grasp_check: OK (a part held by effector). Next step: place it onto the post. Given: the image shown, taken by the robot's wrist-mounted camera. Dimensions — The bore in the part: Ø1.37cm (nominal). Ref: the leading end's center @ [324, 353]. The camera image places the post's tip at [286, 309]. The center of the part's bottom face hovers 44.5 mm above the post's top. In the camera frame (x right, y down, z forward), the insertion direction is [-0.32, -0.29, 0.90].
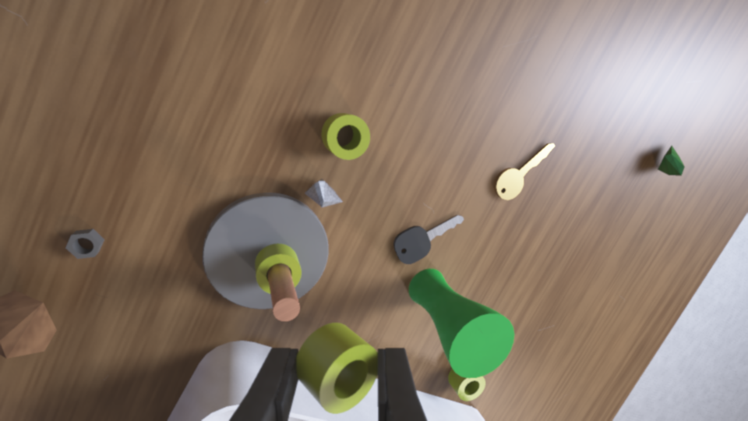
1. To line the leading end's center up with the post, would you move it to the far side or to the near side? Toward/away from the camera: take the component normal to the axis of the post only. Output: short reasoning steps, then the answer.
Leading end at [324, 353], post at [286, 309]
Gap along the axis ≈ 44.5 mm
Pushed straight on, it lands at [305, 292]
Its miss has a component of 10.6 px to the near side
Scale that way ≈ 1.89 px/mm
Offset = 10.6 / 1.89 = 5.6 mm
Answer: far side
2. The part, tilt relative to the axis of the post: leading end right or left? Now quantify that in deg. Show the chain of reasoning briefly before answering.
Leading end at [324, 353]
10 mm back along its center line: [340, 369]
If it were straight, that would be at [330, 372]
The difference has a component of 10.8 px right
At about 3.05 px/mm, that's 10.8 / 3.05 = 3.5 mm
Its rear end leans asin(3.5 / 10) = 20° that way, so its leading end points left
Answer: 20 degrees left
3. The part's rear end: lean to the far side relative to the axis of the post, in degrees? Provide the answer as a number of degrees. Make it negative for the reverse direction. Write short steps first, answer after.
Leading end at [324, 353]
10 mm back along its center line: [340, 369]
If it were straight, that would be at [330, 372]
The difference has a component of 1.5 px to the far side
At about 2.38 px/mm, that's 1.5 / 2.38 = 0.6 mm
Its rear end leans asin(0.6 / 10) = 3° that way, so its leading end points to the near side
Answer: +3
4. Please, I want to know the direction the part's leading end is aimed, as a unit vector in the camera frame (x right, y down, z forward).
[-0.64, -0.24, 0.73]
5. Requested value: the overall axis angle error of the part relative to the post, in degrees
21
